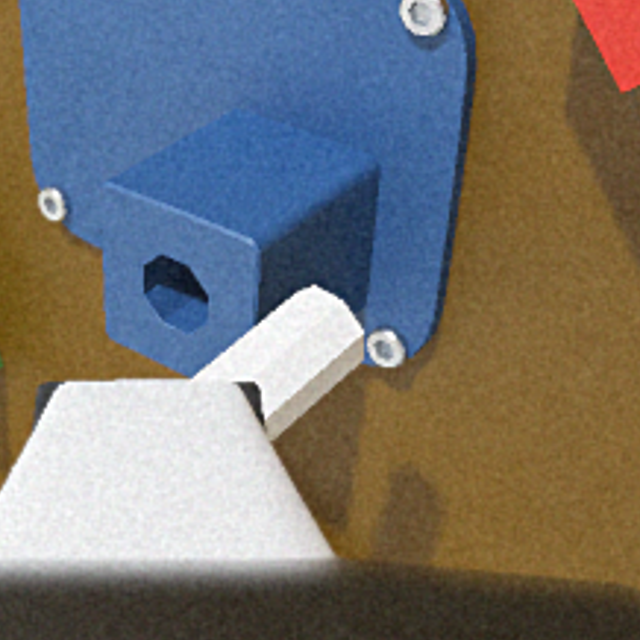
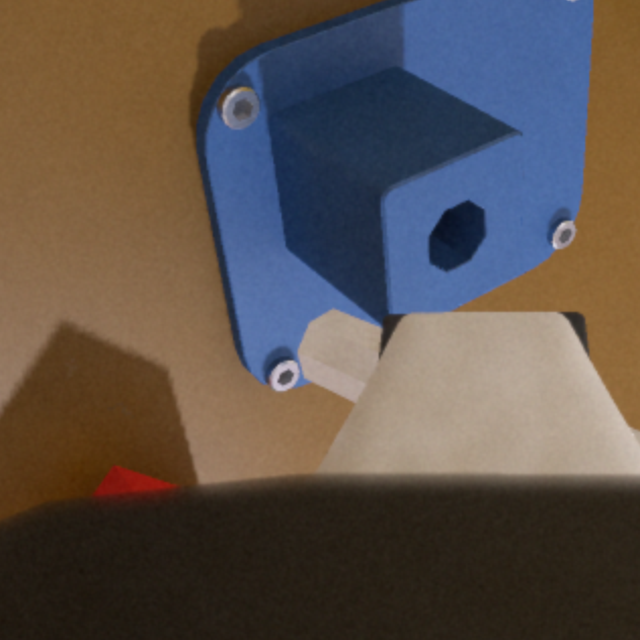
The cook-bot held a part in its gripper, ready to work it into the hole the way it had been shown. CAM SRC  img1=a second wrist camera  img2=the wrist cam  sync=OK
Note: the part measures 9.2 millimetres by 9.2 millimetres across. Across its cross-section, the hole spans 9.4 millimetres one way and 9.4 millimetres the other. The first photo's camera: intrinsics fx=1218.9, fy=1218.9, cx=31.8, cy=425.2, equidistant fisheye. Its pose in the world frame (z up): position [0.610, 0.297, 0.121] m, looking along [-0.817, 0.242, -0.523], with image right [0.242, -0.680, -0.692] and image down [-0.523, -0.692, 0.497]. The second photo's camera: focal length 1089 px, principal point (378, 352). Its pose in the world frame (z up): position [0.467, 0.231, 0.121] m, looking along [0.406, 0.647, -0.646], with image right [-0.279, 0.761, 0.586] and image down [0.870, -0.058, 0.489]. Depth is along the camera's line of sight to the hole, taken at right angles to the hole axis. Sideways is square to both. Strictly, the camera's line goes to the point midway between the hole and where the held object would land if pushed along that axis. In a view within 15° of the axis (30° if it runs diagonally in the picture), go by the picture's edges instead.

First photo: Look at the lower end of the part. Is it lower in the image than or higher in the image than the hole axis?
lower
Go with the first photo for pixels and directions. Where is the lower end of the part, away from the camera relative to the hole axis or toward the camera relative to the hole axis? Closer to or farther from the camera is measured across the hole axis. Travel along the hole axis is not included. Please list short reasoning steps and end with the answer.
The first photo: tip at (330, 326), hole at (174, 295)
The second photo: tip at (329, 347), hole at (458, 236)
Let g be the gap along the axis, d the offset away from the first photo's camera, and s the offset downward in the first photo
s ≈ 12.8 mm
In the first photo it looks -11.5 mm out along the axis: 0.76 g + 0.65 d - 0.04 s = -11.5
In the second photo it looks 20.0 mm across the axis (down is positive): -0.99 d + 0.14 s = 20.0
Solving: g = 1.3 mm, d = -18.4 mm
So: toward
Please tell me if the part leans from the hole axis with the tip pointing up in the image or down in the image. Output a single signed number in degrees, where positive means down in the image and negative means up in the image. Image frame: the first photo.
-2
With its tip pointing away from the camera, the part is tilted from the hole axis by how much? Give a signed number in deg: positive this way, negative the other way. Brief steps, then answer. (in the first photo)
Tip at (330, 326)
10 mm back along its center line: (265, 381)
If it were straight, that would be at (275, 371)
The difference has a component of 15.2 px away from the camera
At about 6.76 px/mm, that's 15.2 / 6.76 = 2.2 mm
Its back end leans asin(2.2 / 10) = 13° that way, so its tip points toward the camera
So: -13
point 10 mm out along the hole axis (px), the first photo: (118, 334)
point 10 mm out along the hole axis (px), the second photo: (509, 270)
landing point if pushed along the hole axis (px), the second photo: (323, 342)
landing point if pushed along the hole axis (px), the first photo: (336, 320)
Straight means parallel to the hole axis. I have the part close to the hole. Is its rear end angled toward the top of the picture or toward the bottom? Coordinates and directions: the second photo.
Top
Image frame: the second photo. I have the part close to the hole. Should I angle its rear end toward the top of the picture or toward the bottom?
Bottom
